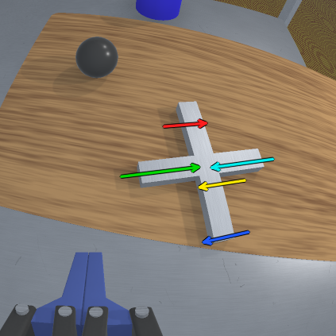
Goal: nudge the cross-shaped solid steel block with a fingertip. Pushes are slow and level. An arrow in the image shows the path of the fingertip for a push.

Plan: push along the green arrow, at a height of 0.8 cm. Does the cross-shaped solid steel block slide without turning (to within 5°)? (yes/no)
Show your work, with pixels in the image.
The push goes from [121, 176] to [198, 167].
In the image, it goes mostly right.
The center of mass is at [204, 167].
The push's line passes through the center of mass.
Pushing right, through the center of mass, slides it with almost no turn.
Answer: yes
